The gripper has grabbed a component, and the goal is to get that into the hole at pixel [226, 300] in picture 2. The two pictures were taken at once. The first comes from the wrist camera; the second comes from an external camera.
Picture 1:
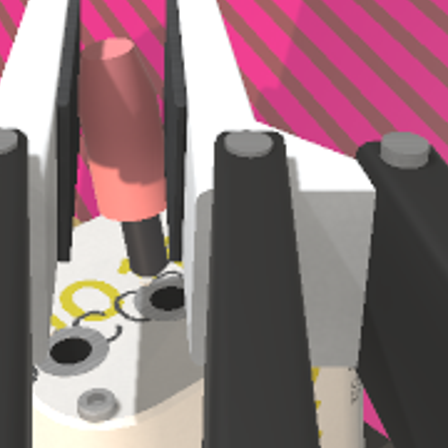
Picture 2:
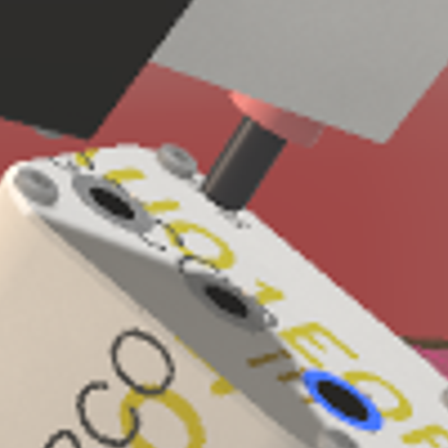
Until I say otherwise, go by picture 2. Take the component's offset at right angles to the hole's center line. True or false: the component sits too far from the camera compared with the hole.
False
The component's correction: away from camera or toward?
Away from the camera.
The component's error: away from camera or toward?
Toward the camera.
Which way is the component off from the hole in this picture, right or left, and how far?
Left, 6.6 mm
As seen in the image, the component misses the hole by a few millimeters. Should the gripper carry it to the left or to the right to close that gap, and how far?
To the right, 6.6 mm
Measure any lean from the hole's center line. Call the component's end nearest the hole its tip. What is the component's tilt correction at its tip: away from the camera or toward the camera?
The tip needs 6° away from the camera.
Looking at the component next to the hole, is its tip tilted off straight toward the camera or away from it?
Its tip is tilted off toward the camera.
